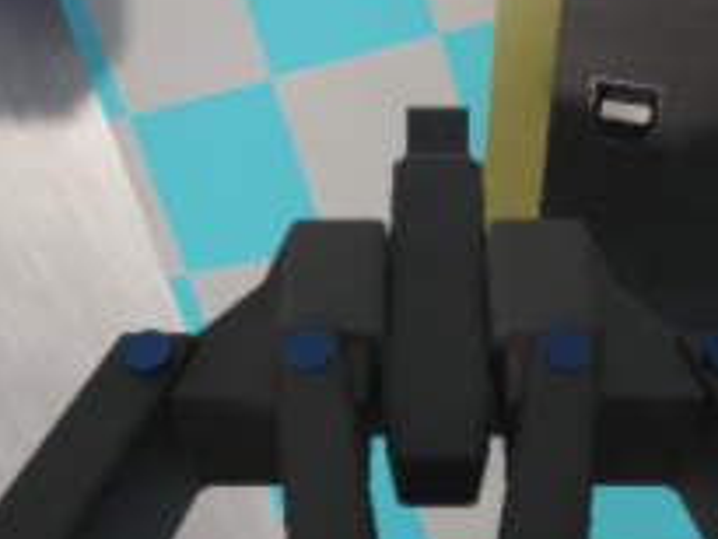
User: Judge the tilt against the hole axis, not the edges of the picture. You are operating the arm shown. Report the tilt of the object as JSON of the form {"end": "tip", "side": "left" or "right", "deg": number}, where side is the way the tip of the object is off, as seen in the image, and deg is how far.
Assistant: {"end": "tip", "side": "left", "deg": 18.0}
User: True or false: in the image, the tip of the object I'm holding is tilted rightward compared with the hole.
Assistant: False
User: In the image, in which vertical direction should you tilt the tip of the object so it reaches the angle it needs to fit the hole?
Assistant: Down
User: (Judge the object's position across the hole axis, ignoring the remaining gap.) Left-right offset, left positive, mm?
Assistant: 22.7 mm
